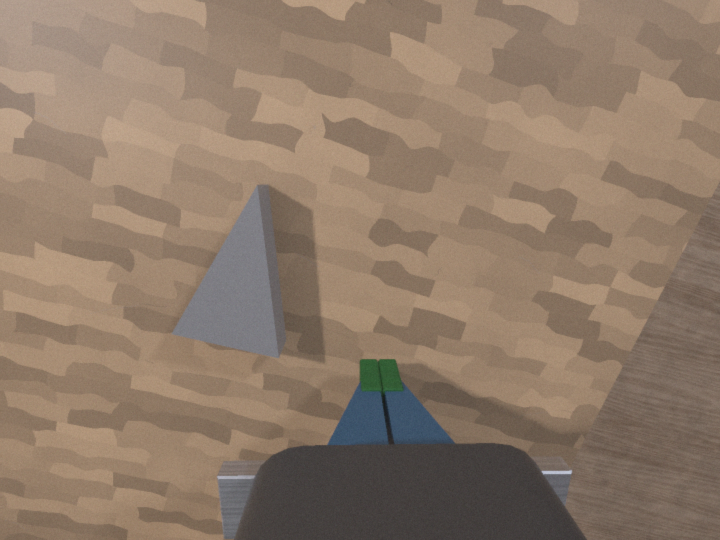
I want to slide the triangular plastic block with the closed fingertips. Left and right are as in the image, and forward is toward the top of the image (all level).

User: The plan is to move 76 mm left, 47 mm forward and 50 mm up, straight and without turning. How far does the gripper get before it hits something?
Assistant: All the way
